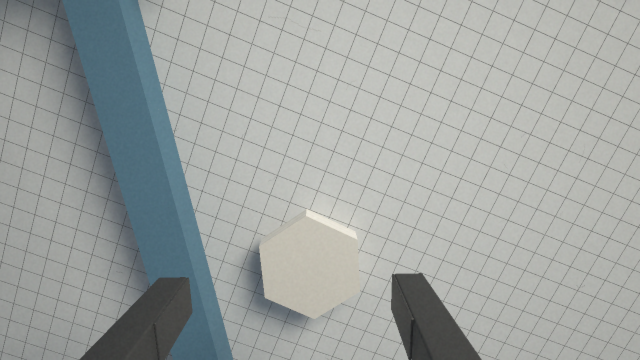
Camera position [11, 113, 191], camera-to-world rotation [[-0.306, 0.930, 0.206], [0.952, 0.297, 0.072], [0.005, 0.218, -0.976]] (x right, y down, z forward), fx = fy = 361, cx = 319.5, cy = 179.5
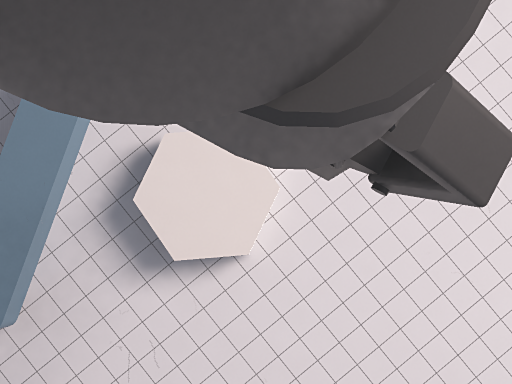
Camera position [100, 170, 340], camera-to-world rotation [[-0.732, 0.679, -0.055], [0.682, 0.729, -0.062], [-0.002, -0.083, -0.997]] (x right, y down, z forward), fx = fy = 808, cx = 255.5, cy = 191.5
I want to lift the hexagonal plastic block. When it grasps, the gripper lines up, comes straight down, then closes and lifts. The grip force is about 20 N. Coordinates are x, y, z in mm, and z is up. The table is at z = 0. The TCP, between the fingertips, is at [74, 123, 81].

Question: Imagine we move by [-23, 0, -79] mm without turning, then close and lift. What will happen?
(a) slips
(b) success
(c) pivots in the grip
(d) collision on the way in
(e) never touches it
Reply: e

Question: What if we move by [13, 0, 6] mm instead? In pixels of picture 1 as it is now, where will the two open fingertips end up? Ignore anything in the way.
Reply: [175, 338] and [380, 335]

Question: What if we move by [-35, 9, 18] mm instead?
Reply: [231, 226] and [481, 222]

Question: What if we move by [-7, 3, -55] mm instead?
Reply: [238, 224] and [378, 221]

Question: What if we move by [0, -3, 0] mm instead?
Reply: [181, 292] and [382, 289]

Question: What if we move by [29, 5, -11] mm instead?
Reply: [196, 347] and [371, 344]

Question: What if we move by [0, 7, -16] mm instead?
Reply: [224, 278] and [401, 275]
